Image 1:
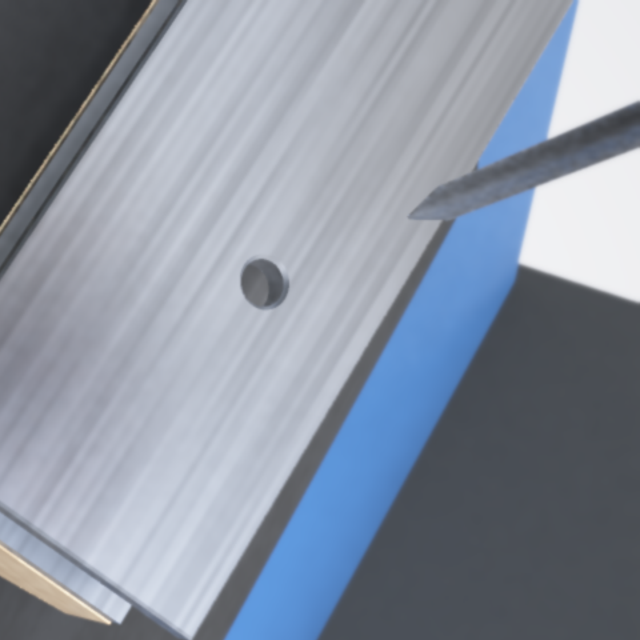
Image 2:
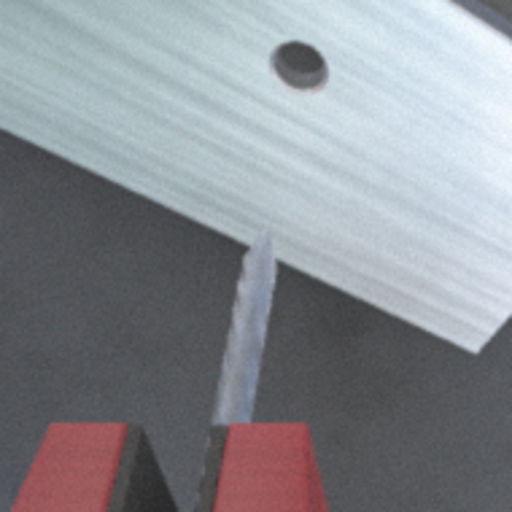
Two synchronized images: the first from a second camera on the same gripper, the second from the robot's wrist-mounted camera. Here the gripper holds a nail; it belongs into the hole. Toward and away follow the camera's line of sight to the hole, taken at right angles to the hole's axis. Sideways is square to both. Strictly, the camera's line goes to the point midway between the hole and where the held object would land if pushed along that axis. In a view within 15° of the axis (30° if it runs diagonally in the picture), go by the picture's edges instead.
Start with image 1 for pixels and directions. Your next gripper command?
It's lined up and straight, so slide it straight in.
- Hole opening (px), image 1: (264, 281)
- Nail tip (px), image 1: (409, 217)
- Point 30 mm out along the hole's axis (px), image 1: (439, 214)
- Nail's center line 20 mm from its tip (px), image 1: (581, 147)
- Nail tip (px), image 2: (266, 230)
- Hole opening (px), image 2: (298, 68)
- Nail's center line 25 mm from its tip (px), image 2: (231, 419)
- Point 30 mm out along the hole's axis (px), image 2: (266, 247)
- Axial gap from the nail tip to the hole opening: 27 mm
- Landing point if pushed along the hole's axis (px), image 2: (294, 74)
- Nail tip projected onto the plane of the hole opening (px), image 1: (259, 276)
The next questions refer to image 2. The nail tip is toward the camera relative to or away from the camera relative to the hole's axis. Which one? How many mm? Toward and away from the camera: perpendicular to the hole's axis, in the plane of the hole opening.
Away, 1 mm
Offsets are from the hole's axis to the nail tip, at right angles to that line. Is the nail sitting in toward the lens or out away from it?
out
